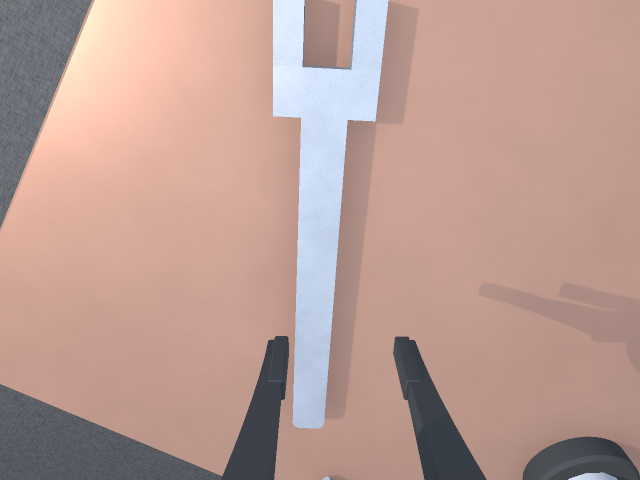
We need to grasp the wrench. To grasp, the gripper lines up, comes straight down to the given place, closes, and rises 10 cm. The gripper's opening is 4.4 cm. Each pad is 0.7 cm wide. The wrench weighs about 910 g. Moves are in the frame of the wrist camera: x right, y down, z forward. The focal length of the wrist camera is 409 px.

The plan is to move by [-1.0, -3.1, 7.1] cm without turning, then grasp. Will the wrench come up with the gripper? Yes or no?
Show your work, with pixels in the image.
Open fingertips: [281, 261] and [356, 261]
Their height above the table: 2.3 cm
Way in: clear.
Between the pads: nothing. They close 0.9 cm short of it.
Answer: No

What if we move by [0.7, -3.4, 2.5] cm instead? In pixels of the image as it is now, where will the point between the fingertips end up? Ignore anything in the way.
[353, 260]

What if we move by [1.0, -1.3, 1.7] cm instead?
[361, 308]
